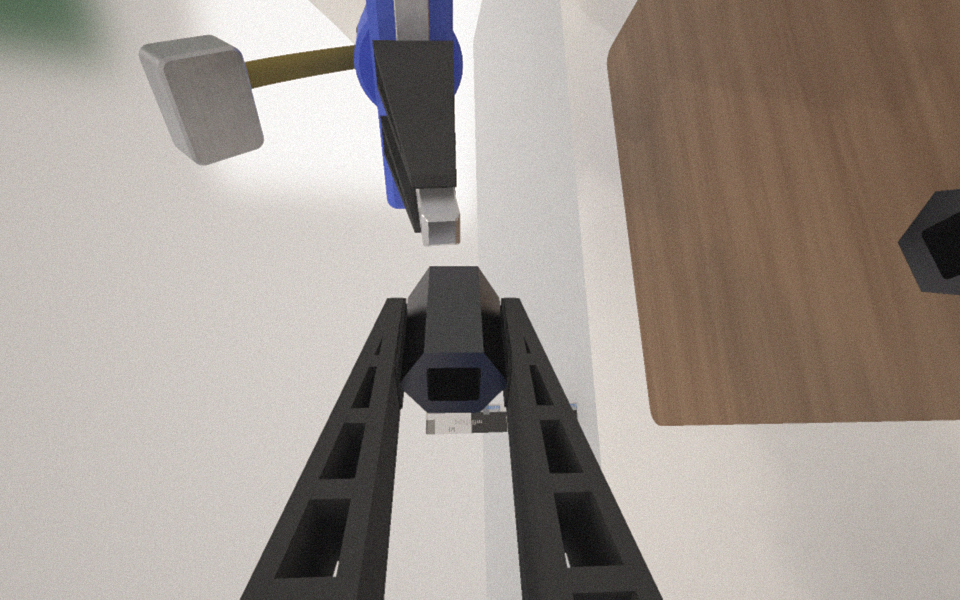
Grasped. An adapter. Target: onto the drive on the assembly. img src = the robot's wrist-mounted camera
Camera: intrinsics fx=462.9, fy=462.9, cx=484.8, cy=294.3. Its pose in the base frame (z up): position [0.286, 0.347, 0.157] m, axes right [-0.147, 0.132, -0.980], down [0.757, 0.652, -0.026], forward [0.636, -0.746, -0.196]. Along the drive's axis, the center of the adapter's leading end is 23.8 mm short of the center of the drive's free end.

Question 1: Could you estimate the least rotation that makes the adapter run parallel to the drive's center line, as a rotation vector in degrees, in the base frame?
[-7, 0, 1]
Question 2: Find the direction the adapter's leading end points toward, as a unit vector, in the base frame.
[-0.01, -1.00, -0.08]
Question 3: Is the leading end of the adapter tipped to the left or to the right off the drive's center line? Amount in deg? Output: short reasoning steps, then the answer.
Leading end at (453, 296)
30 mm back along its center line: (453, 375)
If it were straight, that would be at (468, 374)
The difference has a component of 14.5 px to the left
At about 3.98 px/mm, that's 14.5 / 3.98 = 3.6 mm
Its back end leans asin(3.6 / 30) = 7° that way, so its leading end points to the right
Answer: right, 7°
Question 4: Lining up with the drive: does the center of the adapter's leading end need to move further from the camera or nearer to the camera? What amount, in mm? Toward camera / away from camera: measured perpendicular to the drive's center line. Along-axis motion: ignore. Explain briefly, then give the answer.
Leading end at (453, 296), drive at (442, 233)
Gap along the axis ≈ 23.8 mm
Pushed straight on, it lands at (445, 250)
Its miss has a component of 17.9 px further from the camera
Scale that way ≈ 2.48 px/mm
Offset = 17.9 / 2.48 = 7.2 mm
Answer: nearer, 7.2 mm
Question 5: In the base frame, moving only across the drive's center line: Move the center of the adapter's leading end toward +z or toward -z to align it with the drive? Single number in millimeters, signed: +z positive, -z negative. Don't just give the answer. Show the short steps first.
Move to the right ≈ 0.0 mm, along [-0.24, -0.04, -0.97]
Move further from the camera ≈ -7.2 mm, along [0.97, -0.01, -0.24]
z: 0.0 × -0.97 + -7.2 × -0.24 = 1.7 mm
Answer: 1.7
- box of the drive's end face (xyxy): [425, 218, 458, 247]
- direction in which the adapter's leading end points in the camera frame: [-0.05, -0.66, 0.75]
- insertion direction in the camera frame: [-0.17, -0.65, 0.74]
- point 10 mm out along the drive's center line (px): (445, 250)
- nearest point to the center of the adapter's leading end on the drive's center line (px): (450, 278)
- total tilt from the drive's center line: 7°
